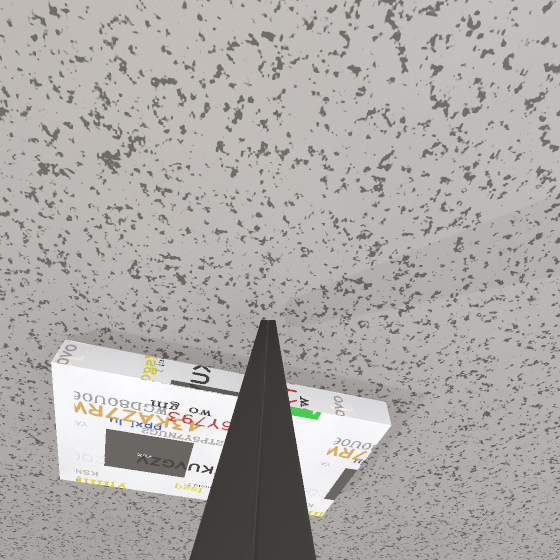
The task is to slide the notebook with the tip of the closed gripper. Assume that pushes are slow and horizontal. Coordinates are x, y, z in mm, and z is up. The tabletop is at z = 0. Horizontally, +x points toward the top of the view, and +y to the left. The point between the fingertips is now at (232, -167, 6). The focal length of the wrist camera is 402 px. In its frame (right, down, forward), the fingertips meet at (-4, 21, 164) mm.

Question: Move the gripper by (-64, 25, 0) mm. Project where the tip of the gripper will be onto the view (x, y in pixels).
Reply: (220, 424)

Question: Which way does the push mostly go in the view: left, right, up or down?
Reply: down

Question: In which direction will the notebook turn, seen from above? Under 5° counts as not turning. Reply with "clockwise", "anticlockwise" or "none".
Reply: none

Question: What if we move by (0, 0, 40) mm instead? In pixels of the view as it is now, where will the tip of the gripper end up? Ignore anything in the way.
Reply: (265, 414)
